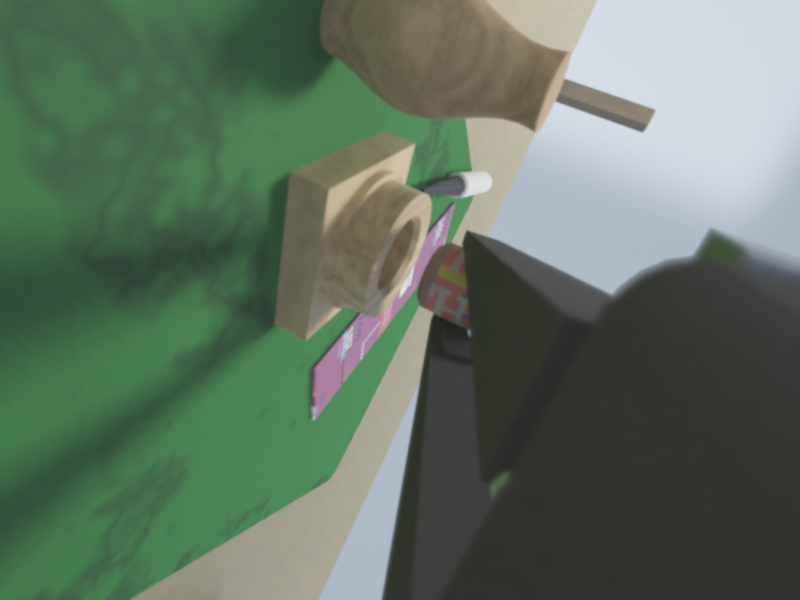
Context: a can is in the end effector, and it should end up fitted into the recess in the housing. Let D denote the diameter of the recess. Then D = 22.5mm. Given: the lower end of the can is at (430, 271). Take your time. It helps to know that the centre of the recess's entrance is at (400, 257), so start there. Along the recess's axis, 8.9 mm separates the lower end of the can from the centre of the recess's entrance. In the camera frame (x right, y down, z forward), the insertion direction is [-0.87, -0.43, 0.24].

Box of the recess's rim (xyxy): [380, 221, 418, 292]
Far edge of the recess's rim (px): (408, 261)
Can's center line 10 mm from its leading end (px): (460, 286)
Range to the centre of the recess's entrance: 14.6 cm
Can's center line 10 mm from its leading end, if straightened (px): (460, 286)
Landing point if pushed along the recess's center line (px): (403, 259)

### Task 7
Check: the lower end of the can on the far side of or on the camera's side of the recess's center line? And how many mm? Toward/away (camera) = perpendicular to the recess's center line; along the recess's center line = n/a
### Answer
Far side, 4.6 mm
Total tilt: 0°
